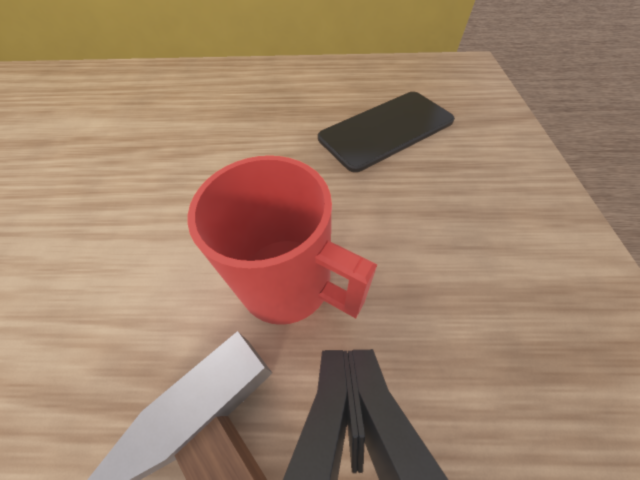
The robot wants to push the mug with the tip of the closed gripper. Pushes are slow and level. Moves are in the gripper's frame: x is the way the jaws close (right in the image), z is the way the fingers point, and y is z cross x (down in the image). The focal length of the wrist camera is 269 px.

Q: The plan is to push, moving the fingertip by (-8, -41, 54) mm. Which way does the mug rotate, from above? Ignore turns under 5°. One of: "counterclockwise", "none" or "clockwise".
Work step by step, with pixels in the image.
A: The push goes from (347, 365) to (326, 244).
In the image, it goes mostly up.
The center of mass is at (284, 258). Projected to the push's height, it's at (281, 246).
The push's line passes right of the center of mass.
Pushing up, right of the center of mass, turns it counterclockwise.
Answer: counterclockwise

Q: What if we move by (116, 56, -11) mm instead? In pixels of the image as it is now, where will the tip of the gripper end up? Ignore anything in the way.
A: (580, 465)

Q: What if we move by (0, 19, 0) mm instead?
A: (347, 396)

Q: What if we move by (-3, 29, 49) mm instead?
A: (335, 342)

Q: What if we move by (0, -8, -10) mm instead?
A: (349, 370)

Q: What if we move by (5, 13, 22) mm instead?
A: (352, 352)

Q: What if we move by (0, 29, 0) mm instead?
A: (346, 410)

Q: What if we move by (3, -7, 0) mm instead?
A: (353, 354)

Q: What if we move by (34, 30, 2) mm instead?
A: (412, 406)
